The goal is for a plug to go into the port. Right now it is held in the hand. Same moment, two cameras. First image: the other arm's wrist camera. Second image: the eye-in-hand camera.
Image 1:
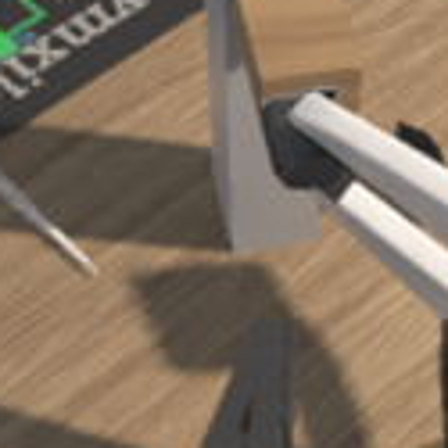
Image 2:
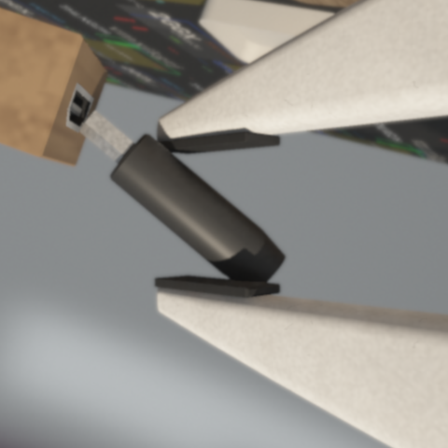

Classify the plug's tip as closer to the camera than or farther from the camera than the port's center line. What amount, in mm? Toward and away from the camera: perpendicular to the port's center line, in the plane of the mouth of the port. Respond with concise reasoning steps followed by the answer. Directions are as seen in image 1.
Image 1: tip at (287, 99), port at (311, 96)
Image 2: tip at (89, 123), port at (79, 110)
Let g be the gap along the axis, d the offset away from image 1's camera, and s the offset to the right in image 1
s ≈ -6.6 mm
In image 1 it looks -0.9 mm out along the axis: 0.75 g + 0.66 d + 0.01 s = -0.9
In image 2 it looks 1.6 mm across the axis (down is positive): -0.99 d + 0.15 s = 1.6
Solving: g = 1.2 mm, d = -2.6 mm
So: 2.6 mm closer
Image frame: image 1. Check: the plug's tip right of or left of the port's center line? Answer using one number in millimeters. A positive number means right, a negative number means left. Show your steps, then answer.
Tip at (287, 99), port at (311, 96)
Gap along the axis ≈ 1.1 mm
Pushed straight in, it lands at (286, 96)
Its miss has a component of 24.3 px left
Scale that way ≈ 3.69 px/mm
Offset = 24.3 / 3.69 = 6.6 mm
So: -6.6
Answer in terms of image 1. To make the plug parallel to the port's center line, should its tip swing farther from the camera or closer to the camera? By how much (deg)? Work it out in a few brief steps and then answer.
If it were straight, the plug would be seen about 48° from end-on
It's seen about 28° from end-on
Its back end leans 48 - 28 = 20° closer to the camera, so its tip points farther from the camera
So: 20° closer
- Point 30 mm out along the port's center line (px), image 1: (336, 180)
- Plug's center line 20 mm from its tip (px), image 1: (298, 134)
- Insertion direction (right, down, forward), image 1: [-0.24, -0.81, 0.53]
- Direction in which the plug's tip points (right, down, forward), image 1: [-0.20, -0.57, 0.79]
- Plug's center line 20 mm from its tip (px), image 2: (176, 196)
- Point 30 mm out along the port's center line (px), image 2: (251, 170)
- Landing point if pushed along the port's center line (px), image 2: (84, 121)
